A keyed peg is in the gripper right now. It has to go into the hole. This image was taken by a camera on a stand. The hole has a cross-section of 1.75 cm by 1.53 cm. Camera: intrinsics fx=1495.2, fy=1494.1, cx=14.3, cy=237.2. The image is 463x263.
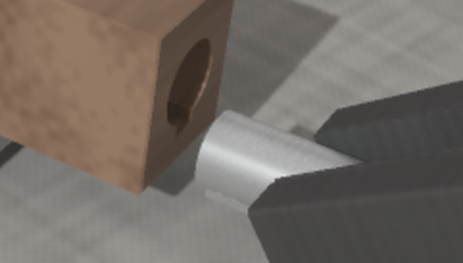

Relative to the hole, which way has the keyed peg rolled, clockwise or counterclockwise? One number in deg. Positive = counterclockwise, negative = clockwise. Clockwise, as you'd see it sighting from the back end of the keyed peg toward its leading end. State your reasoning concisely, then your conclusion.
Across its leading end, its midline runs from (211, 186) to (221, 109)
Matched to the hole, that would run from (211, 186) to (221, 109)
So it's rolled about 0°
Final answer: 0

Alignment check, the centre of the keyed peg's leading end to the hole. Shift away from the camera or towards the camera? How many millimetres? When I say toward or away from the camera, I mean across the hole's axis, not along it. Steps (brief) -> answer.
Leading end at (216, 148), hole at (189, 82)
Gap along the axis ≈ 8.1 mm
Pushed straight in, it lands at (173, 130)
Its miss has a component of 2.9 px away from the camera
Scale that way ≈ 2.03 px/mm
Offset = 2.9 / 2.03 = 1.4 mm
Final answer: 1.4 mm towards

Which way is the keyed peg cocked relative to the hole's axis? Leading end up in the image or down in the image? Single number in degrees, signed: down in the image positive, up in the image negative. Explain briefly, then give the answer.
Leading end at (216, 148)
10 mm back along its center line: (270, 170)
If it were straight, that would be at (270, 171)
The difference has a component of 0.5 px up in the image
At about 6.23 px/mm, that's 0.5 / 6.23 = 0.1 mm
Its back end leans asin(0.1 / 10) = 1° that way, so its leading end points down in the image
Final answer: 1

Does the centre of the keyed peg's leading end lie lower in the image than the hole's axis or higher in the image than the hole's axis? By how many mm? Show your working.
Leading end at (216, 148), hole at (189, 82)
Gap along the axis ≈ 8.1 mm
Pushed straight in, it lands at (173, 130)
Its miss has a component of 50.9 px down in the image
Scale that way ≈ 6.09 px/mm
Offset = 50.9 / 6.09 = 8.4 mm
Final answer: 8.4 mm lower

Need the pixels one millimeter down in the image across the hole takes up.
6.1

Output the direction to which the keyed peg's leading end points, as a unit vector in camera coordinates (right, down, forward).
[-0.82, -0.38, 0.43]
